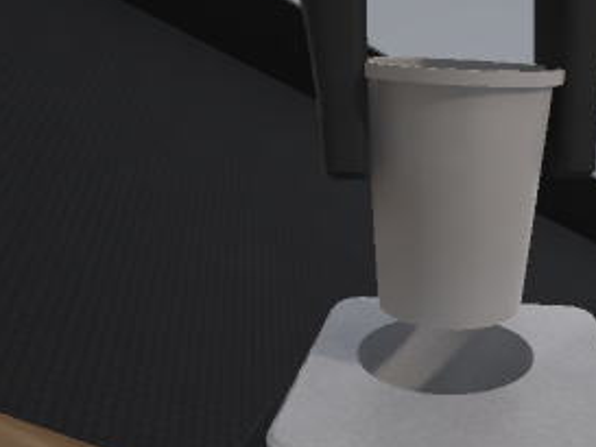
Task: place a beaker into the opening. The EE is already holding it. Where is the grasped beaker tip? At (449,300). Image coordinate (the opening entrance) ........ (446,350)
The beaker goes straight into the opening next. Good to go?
Yes. It's lined up and straight, so push it straight in.
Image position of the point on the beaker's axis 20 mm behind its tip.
(455,179)
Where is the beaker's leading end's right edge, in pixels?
(520,303)
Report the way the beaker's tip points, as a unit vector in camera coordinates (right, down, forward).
[-0.05, 0.97, 0.22]
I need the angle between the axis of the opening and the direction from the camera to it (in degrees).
64.4
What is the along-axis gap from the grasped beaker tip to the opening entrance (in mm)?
9
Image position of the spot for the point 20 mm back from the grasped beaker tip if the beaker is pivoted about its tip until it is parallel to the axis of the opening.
(455,179)
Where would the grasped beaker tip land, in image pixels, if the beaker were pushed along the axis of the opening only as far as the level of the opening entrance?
(447,353)
